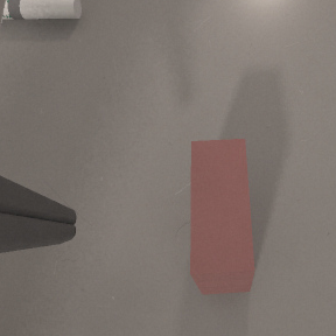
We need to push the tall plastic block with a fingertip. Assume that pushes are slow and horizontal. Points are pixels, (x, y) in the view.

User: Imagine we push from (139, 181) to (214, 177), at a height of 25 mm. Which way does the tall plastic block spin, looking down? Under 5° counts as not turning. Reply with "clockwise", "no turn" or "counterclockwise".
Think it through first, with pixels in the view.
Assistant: In the view, it goes mostly right.
The center of mass is at (222, 221).
The push's line passes above the center of mass.
Pushing right, above the center of mass, turns it clockwise.
Answer: clockwise
